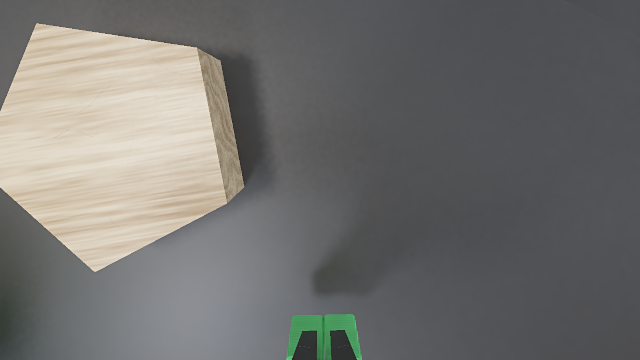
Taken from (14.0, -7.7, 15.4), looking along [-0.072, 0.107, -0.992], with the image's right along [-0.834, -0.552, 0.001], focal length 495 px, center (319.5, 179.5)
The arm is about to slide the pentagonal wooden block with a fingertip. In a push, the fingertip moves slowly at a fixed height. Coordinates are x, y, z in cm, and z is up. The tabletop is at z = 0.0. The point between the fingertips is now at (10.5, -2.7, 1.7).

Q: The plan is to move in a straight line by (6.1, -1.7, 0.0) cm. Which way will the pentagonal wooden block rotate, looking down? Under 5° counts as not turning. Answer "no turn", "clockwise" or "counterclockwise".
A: counterclockwise

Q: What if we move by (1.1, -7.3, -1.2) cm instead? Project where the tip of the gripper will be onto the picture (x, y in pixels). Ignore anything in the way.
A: (426, 95)
